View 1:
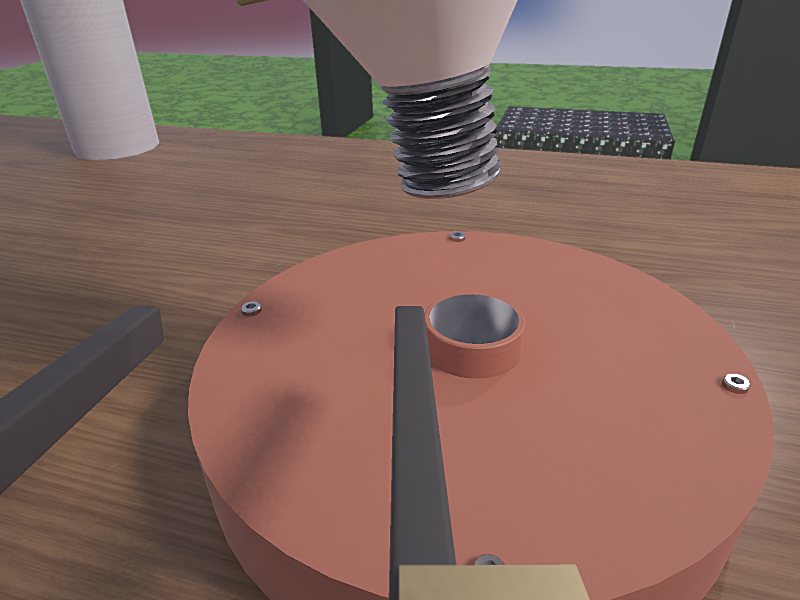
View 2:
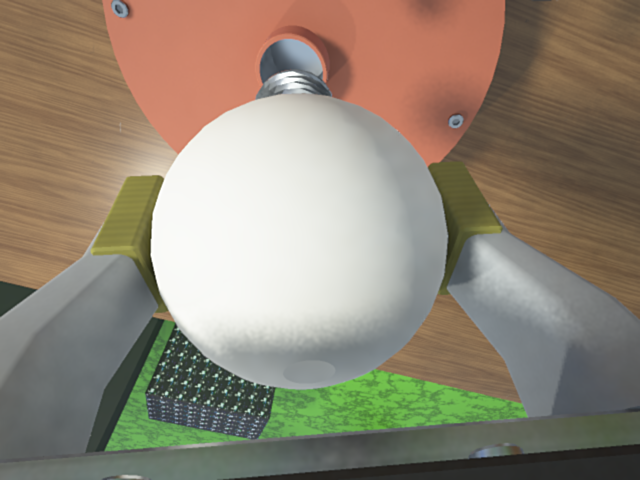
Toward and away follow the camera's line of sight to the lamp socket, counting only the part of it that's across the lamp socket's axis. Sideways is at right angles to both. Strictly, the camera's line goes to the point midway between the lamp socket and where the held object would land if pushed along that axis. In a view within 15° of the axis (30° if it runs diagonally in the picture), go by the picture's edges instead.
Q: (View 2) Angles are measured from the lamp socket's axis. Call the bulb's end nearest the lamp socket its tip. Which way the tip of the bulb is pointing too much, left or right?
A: It points too much to the left.
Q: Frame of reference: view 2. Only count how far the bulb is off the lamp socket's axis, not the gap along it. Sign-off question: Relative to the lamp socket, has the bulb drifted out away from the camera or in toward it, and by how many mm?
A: In toward the camera, 10 mm
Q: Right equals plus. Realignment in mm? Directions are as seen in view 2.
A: -5 mm
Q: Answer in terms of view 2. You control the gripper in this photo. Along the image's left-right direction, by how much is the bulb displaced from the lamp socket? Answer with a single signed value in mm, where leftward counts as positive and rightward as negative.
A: -5 mm
